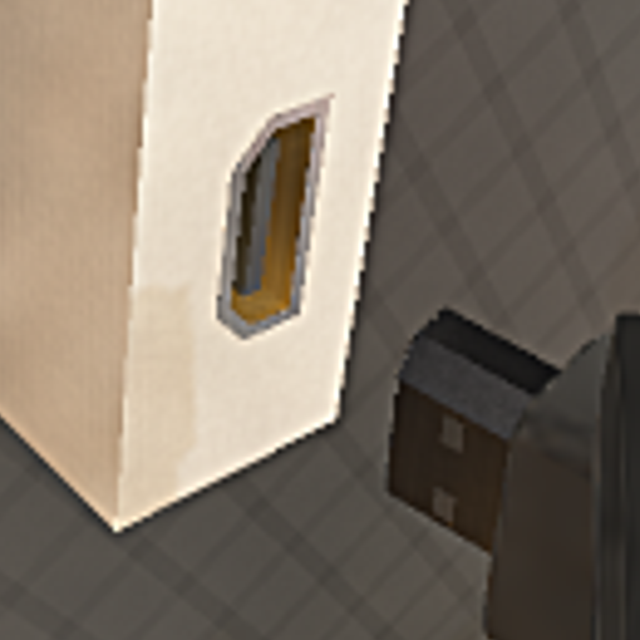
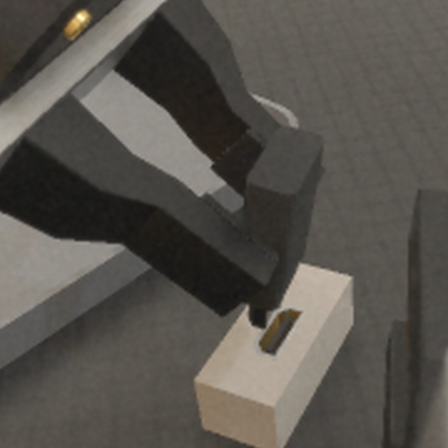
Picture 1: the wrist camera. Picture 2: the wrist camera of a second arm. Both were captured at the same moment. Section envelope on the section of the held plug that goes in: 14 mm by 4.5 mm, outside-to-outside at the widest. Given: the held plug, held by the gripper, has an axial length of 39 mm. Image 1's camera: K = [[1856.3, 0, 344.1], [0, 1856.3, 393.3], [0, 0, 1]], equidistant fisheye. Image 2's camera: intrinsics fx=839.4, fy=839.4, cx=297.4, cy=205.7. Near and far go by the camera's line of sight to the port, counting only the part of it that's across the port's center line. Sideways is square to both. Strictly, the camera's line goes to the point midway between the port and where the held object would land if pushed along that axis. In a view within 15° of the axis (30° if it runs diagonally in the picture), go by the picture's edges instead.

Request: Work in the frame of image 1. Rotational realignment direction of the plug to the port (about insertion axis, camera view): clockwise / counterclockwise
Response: clockwise

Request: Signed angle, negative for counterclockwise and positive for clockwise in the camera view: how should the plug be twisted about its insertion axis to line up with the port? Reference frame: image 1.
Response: 7°

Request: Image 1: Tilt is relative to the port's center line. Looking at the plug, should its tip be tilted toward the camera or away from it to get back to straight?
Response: away

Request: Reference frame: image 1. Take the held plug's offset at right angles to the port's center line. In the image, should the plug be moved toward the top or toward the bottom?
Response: Top

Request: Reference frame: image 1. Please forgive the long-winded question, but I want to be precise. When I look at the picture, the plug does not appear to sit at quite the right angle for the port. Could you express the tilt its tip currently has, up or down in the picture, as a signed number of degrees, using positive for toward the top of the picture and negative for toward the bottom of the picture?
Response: -9°

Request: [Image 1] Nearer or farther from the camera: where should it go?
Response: nearer
